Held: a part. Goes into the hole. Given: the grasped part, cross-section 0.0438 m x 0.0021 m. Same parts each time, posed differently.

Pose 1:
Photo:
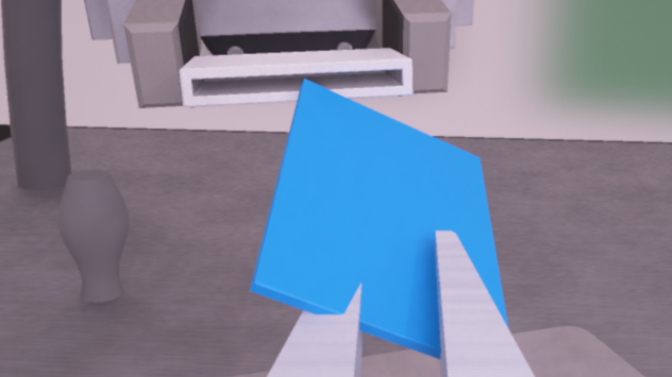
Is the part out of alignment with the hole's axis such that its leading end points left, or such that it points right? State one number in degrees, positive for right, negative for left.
+9
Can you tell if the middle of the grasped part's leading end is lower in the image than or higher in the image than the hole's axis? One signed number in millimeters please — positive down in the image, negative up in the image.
+9.2
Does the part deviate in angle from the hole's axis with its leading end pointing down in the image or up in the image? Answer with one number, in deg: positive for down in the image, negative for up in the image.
-19
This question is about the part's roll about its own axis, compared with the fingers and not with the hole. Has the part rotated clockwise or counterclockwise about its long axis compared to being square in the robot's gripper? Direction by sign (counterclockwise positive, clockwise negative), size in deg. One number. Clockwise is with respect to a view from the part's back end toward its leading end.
-27
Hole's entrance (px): [299, 82]
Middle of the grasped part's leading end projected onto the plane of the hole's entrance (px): [392, 121]
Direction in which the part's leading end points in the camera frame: [0.00, -0.58, 0.82]

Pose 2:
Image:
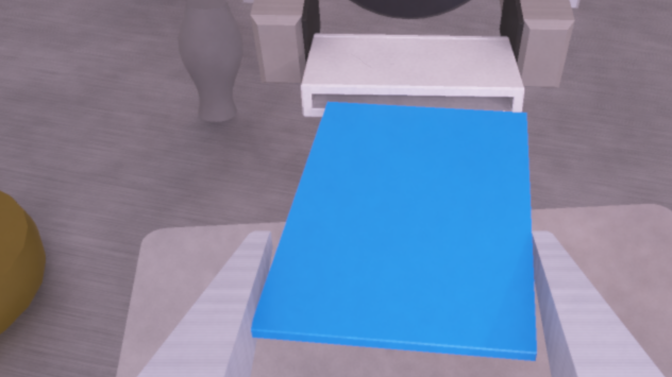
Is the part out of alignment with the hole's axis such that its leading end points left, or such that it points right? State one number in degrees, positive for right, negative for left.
+6
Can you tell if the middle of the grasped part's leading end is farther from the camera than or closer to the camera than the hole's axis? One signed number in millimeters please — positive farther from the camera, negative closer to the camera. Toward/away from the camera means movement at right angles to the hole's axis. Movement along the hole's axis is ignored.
-0.3
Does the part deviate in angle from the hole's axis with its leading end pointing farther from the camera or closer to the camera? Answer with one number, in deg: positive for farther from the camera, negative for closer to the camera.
-5
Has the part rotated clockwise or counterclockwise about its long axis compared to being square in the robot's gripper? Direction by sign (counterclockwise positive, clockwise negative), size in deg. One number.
0
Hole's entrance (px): [412, 103]
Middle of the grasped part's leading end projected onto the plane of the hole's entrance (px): [425, 101]
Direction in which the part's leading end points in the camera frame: [0.11, -0.64, 0.76]

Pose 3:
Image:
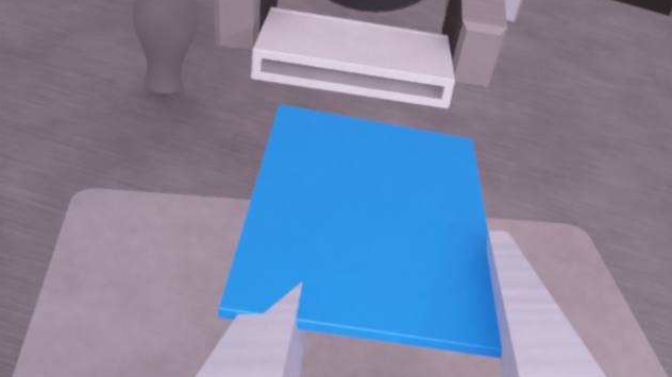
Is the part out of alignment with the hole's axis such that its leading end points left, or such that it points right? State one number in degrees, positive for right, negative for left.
0
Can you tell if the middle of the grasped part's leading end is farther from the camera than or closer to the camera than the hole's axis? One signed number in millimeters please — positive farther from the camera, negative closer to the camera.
+0.6
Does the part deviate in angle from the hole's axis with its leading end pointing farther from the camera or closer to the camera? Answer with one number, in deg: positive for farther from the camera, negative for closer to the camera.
0
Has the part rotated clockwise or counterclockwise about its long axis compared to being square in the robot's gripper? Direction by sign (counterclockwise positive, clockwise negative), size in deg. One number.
-12
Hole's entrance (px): [353, 79]
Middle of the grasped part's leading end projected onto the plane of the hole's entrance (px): [378, 84]
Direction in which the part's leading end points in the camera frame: [0.00, -0.56, 0.83]

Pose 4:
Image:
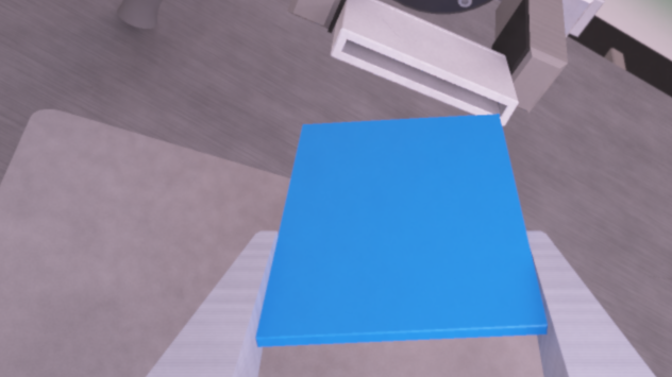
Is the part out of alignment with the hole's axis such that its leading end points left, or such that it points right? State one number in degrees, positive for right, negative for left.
0
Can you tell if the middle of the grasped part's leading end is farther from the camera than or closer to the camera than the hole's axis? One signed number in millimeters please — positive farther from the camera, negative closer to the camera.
-3.1
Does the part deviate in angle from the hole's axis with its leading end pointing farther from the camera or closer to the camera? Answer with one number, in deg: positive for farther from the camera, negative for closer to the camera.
0
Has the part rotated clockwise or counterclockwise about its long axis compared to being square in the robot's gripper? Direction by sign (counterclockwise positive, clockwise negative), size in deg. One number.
+4
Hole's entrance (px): [426, 79]
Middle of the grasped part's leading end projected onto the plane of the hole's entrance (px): [400, 69]
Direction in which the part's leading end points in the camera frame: [0.00, -0.58, 0.82]

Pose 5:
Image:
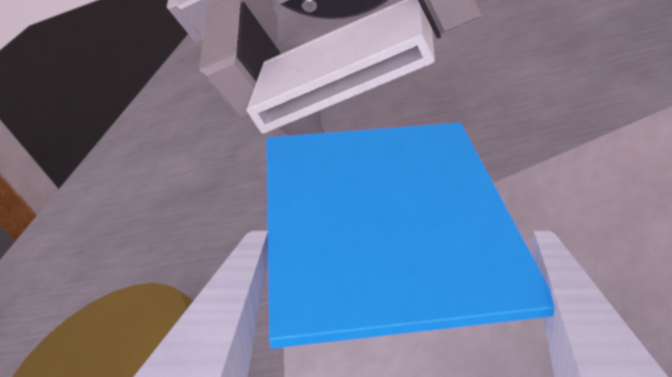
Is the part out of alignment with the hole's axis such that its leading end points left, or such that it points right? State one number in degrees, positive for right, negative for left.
-9
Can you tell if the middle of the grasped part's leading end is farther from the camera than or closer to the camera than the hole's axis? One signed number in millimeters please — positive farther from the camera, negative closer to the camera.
-2.0
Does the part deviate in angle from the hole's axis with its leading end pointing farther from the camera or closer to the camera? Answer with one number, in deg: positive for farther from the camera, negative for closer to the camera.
+5
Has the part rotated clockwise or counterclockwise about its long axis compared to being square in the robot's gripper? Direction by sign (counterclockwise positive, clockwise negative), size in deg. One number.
0
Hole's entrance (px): [338, 86]
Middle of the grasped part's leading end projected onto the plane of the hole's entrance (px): [369, 83]
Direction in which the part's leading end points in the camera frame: [-0.16, -0.52, 0.84]

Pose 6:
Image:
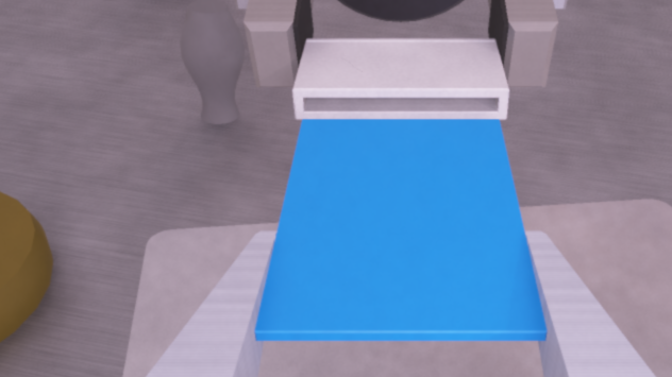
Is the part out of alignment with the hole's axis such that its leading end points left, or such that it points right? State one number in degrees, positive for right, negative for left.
0
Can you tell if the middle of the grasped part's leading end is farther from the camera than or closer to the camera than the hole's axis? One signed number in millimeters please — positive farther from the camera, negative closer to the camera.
0.0
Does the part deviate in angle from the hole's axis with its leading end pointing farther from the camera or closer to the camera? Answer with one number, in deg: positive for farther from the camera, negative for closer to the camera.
0
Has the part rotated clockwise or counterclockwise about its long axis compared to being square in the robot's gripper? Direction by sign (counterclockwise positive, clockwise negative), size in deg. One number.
0
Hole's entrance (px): [400, 105]
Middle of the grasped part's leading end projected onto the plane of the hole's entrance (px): [400, 105]
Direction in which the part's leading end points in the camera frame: [0.00, -0.58, 0.82]
